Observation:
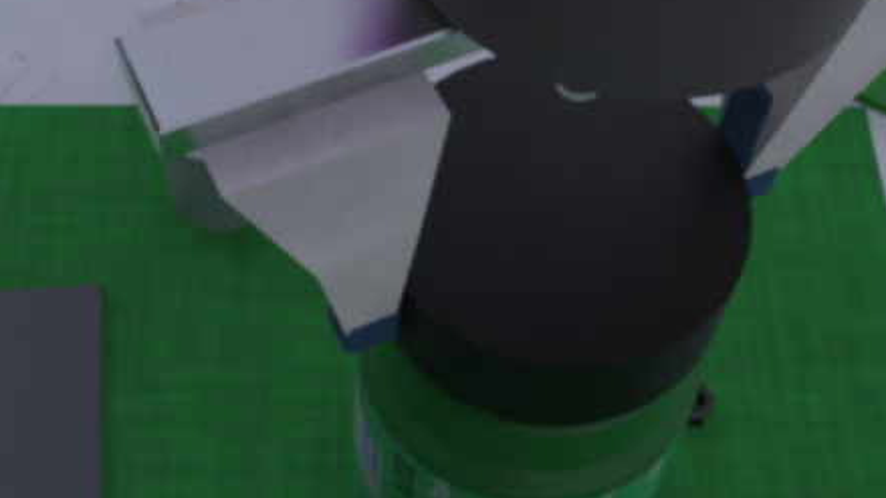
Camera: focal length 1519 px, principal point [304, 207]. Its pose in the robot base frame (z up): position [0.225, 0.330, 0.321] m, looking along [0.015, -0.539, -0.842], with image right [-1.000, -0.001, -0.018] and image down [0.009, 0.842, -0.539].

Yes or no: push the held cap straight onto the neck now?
Yes. It's lined up and straight, so slide it straight on.

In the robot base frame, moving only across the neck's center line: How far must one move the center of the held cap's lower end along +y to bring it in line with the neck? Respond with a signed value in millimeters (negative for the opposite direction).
0

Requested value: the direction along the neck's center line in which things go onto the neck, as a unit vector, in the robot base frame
[0.00, 0.00, -1.00]

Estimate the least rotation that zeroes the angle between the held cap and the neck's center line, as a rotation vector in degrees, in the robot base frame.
[0, 0, 0]

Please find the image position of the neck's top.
[540, 285]

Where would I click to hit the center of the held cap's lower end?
[545, 264]

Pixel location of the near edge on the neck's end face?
[509, 422]

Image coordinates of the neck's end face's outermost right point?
[696, 321]

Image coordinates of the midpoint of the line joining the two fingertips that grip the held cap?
[553, 252]

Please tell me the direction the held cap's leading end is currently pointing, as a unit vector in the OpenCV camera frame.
[0.02, 0.54, 0.84]

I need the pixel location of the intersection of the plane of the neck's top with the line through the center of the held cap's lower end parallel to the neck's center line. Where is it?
[540, 285]

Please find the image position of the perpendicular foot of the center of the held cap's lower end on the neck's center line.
[545, 264]

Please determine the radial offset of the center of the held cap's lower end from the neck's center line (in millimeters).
0
